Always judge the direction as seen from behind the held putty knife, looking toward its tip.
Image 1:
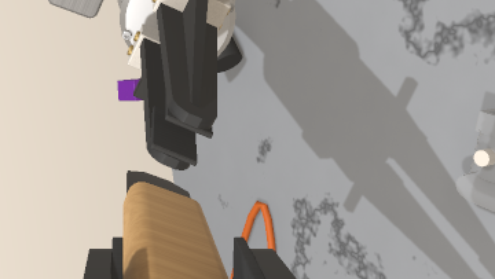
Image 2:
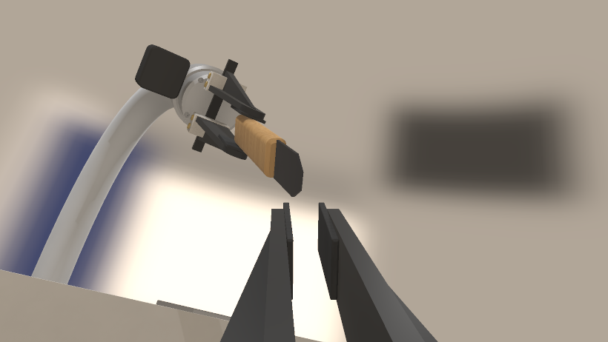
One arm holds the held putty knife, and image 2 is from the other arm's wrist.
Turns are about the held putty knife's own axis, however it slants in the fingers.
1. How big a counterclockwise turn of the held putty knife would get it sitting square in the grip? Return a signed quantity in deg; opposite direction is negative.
20

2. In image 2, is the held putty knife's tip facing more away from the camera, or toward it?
Toward

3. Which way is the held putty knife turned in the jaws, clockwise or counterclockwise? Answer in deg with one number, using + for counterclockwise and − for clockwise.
-20
